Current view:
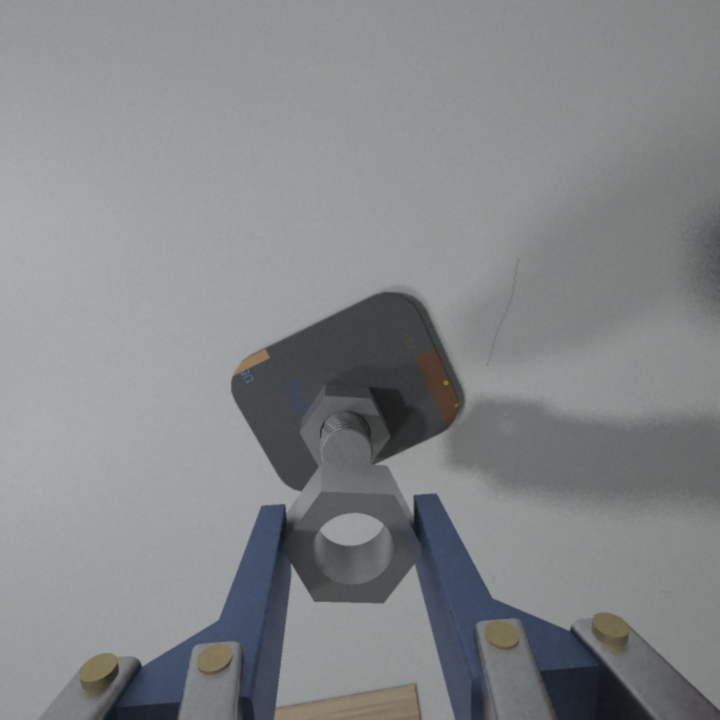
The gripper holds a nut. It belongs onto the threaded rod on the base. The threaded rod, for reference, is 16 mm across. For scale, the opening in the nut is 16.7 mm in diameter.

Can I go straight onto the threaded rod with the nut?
Yes. It's lined up and straight, so push it straight on.
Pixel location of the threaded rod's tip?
(346, 453)
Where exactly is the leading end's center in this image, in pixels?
(350, 514)
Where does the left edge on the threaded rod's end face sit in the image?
(322, 455)
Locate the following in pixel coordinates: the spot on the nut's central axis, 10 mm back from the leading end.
(352, 539)
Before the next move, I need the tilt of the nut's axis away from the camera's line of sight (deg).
31°
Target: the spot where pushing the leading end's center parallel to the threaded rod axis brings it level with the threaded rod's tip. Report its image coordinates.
(346, 454)
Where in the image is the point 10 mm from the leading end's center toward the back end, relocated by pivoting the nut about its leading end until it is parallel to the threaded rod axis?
(352, 539)
